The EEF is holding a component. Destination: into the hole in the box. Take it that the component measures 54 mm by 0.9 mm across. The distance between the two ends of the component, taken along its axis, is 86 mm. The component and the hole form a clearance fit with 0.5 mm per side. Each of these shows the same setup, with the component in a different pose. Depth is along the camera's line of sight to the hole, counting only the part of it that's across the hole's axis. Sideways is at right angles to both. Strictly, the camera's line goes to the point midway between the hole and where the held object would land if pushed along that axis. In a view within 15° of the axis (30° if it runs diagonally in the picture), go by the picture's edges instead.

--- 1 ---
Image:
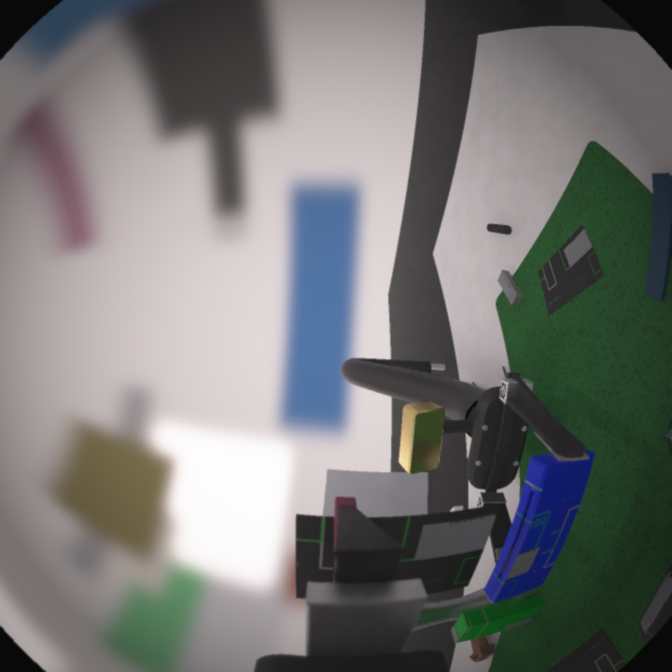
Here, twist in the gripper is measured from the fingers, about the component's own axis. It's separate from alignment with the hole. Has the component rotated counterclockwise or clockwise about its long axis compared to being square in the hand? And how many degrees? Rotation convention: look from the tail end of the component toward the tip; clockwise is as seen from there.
0°

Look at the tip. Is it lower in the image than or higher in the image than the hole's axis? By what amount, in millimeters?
lower, 1 mm

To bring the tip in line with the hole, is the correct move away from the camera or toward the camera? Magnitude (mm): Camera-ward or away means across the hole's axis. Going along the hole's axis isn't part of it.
toward, 6 mm

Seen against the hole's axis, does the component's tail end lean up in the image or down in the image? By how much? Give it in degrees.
0°

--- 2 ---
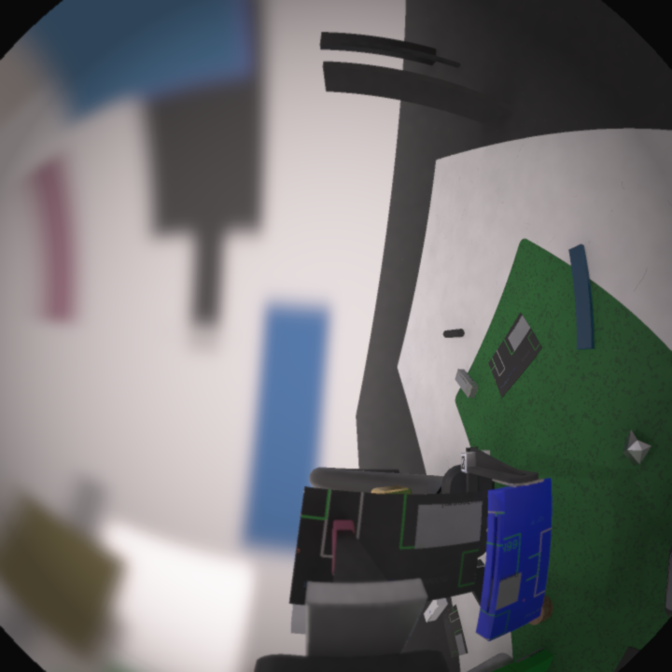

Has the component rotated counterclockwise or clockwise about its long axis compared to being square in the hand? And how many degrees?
counterclockwise, 28°

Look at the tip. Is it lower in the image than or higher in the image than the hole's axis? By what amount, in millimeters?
higher, 15 mm

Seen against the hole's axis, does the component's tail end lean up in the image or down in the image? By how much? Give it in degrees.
up, 3°

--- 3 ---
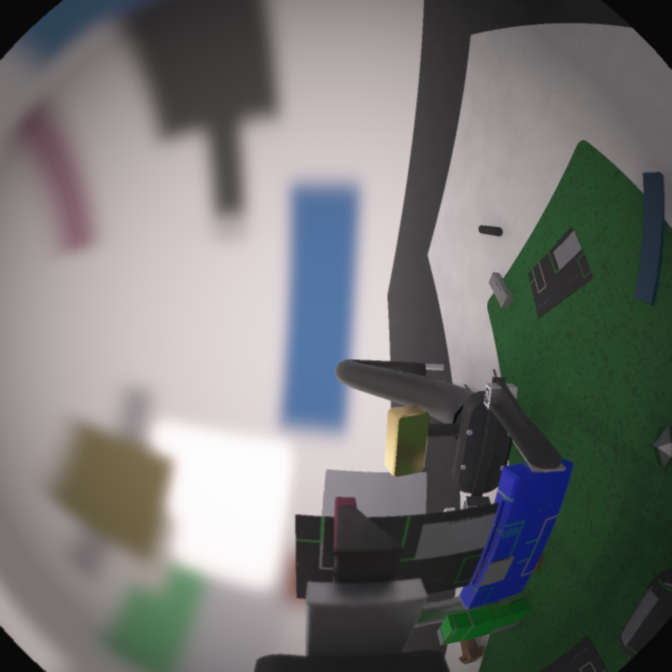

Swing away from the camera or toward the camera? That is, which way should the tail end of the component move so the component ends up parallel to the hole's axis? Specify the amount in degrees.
0°

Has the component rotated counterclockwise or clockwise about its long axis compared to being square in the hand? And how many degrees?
0°

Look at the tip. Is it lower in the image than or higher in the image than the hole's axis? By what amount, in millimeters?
0 mm

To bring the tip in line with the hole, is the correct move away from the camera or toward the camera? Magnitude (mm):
0 mm

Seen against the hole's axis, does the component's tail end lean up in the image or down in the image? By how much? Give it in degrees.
0°

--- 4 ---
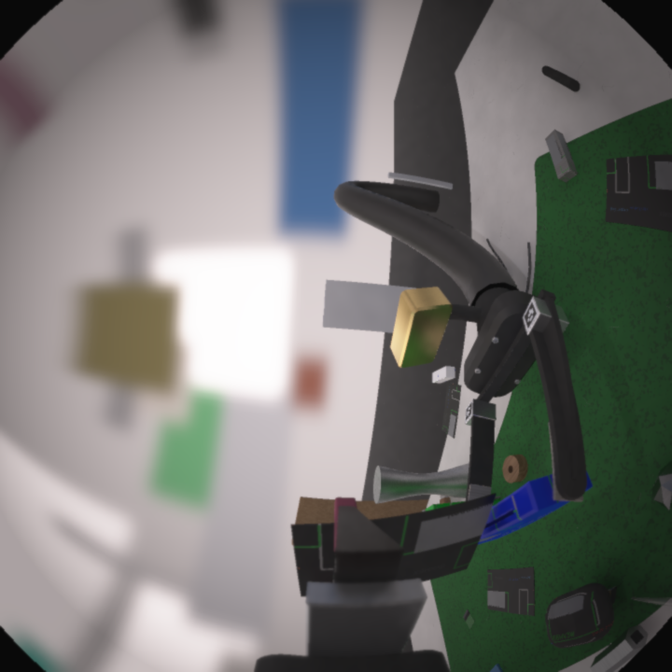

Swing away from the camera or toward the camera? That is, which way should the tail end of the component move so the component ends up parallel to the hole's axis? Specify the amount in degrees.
away, 1°

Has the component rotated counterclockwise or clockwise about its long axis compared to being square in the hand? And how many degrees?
clockwise, 7°

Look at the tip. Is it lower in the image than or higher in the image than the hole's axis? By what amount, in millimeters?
lower, 4 mm

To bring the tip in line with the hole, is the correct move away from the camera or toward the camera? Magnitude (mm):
0 mm

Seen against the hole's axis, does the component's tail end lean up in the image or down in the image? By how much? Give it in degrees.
down, 4°

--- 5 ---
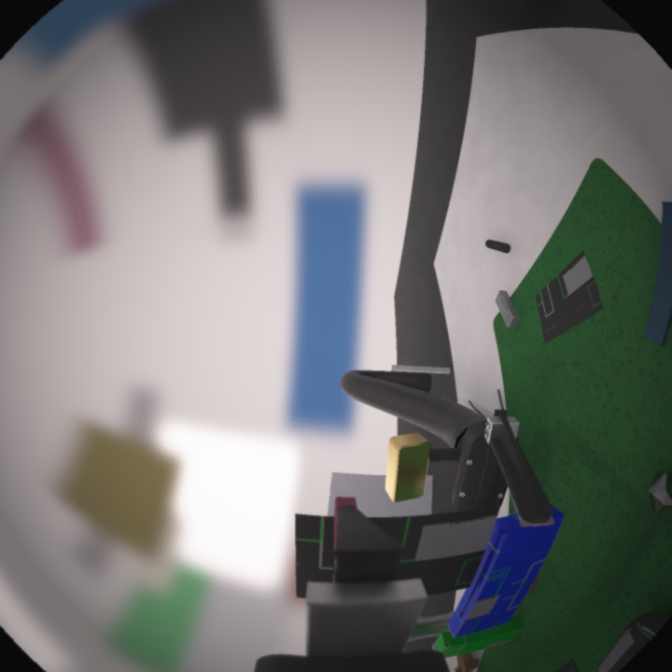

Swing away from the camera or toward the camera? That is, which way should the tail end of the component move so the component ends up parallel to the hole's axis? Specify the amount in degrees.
0°

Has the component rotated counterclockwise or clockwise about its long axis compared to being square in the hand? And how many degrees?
0°

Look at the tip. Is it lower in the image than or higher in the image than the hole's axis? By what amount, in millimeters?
higher, 19 mm

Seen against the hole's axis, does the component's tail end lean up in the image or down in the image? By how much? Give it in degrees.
0°

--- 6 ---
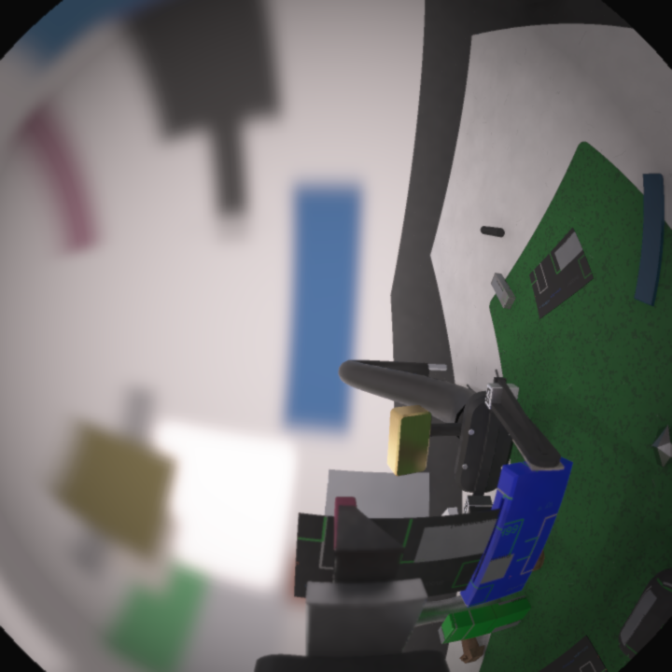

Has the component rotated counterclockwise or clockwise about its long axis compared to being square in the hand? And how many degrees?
0°

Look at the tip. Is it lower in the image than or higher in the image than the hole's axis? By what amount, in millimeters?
lower, 4 mm

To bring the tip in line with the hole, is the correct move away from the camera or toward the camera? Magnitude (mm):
0 mm

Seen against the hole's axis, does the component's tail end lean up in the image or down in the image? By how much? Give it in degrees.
up, 2°

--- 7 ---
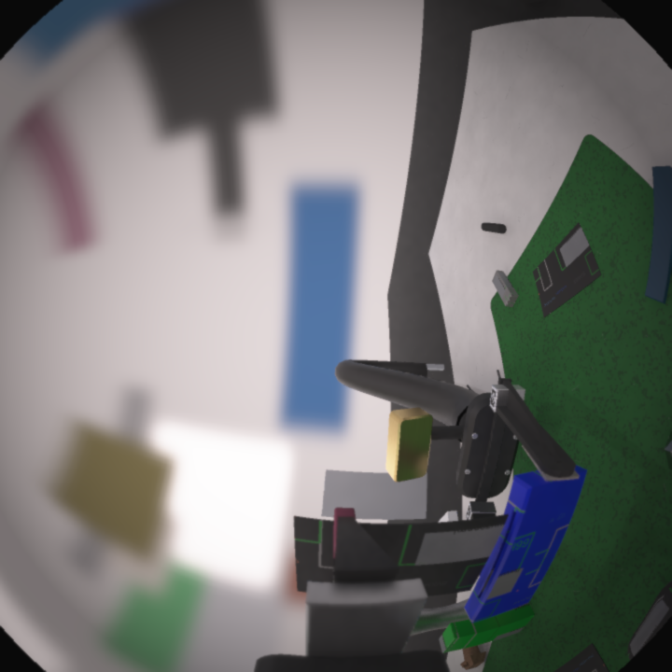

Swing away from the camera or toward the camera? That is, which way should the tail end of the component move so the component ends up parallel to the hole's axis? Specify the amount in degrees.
toward, 4°

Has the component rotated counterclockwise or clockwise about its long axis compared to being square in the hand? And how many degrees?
clockwise, 6°

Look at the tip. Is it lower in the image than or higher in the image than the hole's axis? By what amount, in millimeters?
higher, 2 mm

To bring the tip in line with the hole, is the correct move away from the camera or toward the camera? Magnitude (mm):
toward, 2 mm

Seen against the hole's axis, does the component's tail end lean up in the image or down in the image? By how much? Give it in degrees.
up, 4°

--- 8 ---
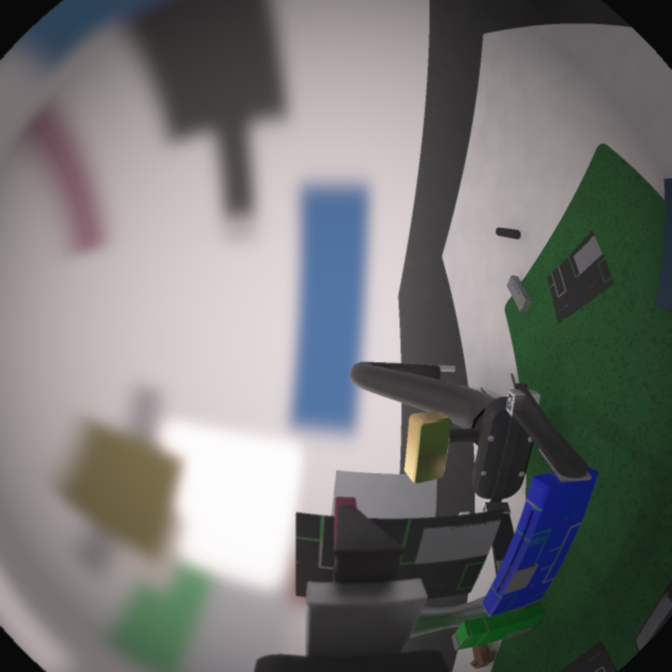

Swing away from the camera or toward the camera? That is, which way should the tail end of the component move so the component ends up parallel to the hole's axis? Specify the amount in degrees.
toward, 1°

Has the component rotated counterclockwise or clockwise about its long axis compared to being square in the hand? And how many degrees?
0°

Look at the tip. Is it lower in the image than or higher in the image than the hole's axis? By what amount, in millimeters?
higher, 4 mm

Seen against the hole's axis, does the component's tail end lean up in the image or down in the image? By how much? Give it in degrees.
up, 2°
